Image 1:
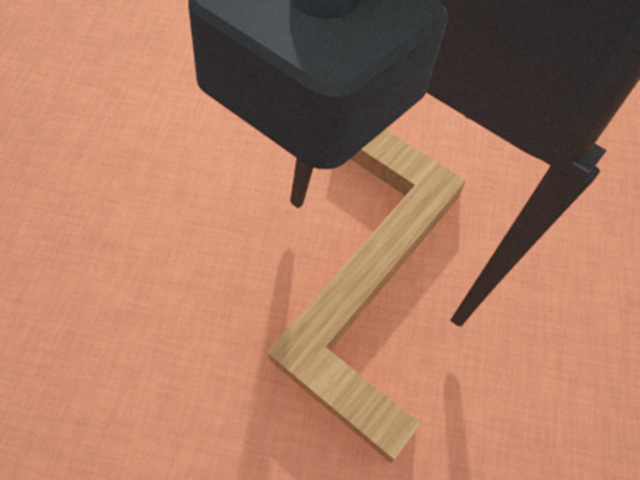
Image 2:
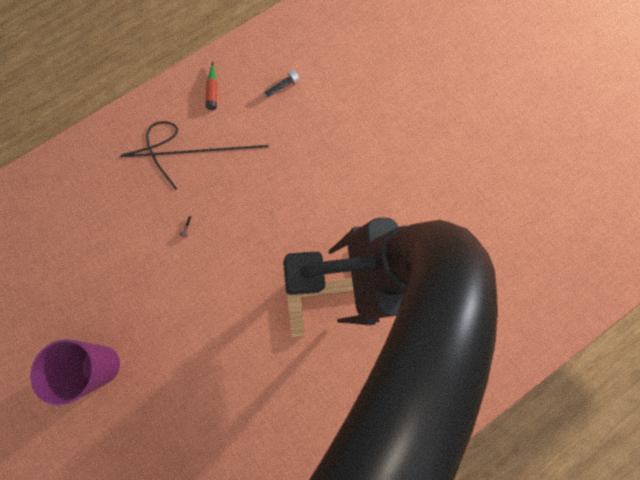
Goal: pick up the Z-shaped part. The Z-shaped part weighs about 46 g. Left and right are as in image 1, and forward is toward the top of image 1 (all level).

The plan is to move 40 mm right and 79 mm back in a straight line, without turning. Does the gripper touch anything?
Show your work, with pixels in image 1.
Path of the gripper's tip: [372, 259] to [469, 419]
Height above the table: 12 mm to 12 mm
After 44 mm, a finger hits the Z-shaped part at [343, 266].
Answer: Yes.
